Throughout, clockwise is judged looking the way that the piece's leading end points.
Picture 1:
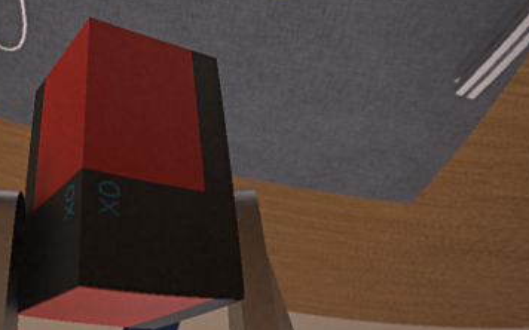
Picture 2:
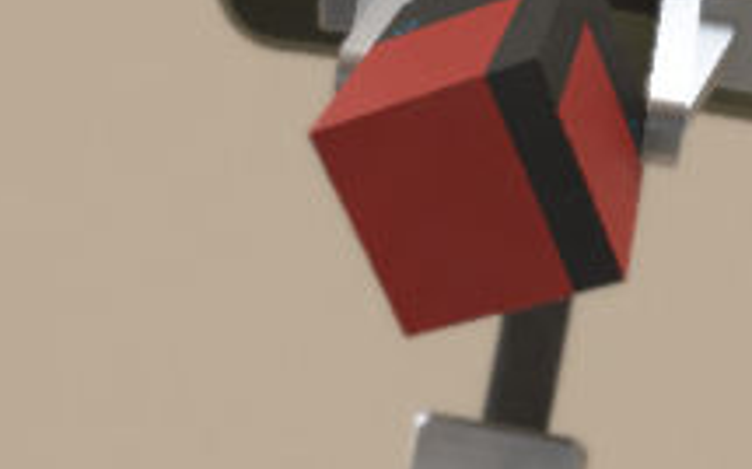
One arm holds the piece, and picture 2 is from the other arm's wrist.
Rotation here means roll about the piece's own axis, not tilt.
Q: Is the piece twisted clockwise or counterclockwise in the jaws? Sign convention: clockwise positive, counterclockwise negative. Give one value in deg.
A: 27

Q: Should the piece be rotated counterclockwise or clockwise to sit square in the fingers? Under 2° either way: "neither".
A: Counterclockwise
